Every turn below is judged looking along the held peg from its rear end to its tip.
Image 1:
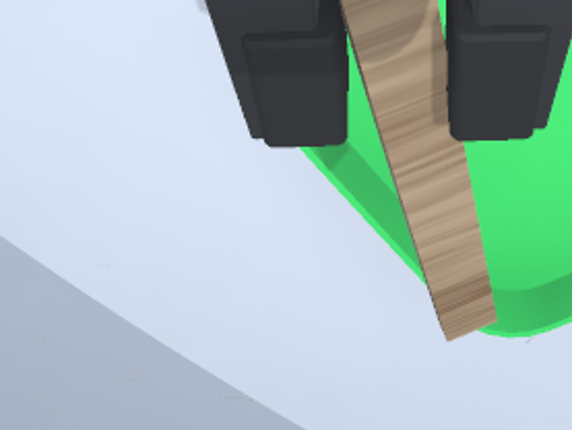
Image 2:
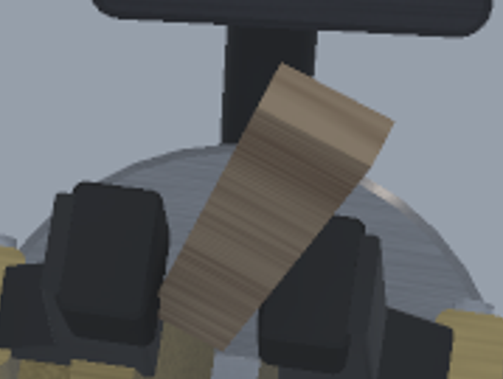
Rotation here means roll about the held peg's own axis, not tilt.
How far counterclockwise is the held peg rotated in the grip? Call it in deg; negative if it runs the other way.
19
